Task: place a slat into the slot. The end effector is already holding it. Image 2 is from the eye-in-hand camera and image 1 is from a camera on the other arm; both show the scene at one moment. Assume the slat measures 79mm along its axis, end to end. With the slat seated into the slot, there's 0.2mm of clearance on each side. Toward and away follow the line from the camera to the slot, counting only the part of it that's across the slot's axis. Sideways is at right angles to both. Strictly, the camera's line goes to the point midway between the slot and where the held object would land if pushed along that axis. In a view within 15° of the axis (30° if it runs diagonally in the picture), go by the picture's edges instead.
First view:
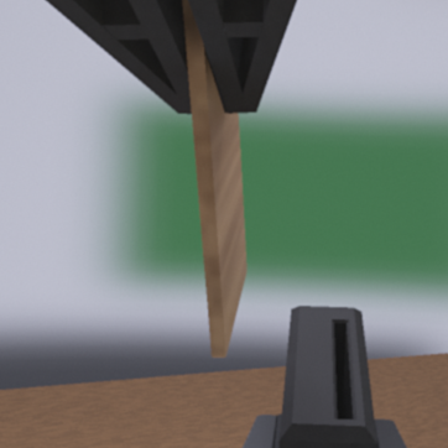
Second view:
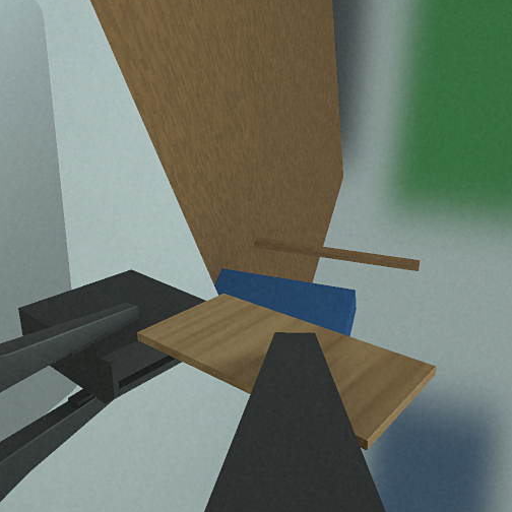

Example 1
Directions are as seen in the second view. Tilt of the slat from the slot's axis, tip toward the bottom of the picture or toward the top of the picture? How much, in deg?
2° down
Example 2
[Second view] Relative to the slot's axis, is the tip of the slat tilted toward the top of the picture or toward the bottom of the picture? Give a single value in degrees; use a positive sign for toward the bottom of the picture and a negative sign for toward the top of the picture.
2
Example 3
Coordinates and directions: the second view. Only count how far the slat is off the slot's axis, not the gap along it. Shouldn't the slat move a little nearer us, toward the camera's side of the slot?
No
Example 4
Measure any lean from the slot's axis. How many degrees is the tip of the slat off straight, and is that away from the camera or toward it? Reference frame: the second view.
2°, away from the camera
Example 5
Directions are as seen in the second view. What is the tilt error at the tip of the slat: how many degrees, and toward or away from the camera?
2° away from the camera
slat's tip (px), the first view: (231, 309)
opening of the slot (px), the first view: (342, 363)
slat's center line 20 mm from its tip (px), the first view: (225, 216)
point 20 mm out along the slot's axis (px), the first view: (347, 276)
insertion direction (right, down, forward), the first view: [-0.02, 0.92, 0.40]
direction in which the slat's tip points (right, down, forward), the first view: [0.02, 0.92, 0.39]
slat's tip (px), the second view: (183, 314)
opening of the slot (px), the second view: (164, 362)
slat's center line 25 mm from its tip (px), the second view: (239, 337)
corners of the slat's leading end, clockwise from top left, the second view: (136, 332), (223, 293), (223, 299), (137, 340)
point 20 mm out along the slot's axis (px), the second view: (203, 383)
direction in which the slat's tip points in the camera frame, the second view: [-0.79, -0.18, 0.58]
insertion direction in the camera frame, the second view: [-0.79, -0.22, 0.57]
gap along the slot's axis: 12 mm
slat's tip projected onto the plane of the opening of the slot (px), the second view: (160, 304)
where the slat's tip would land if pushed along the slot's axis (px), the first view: (232, 359)
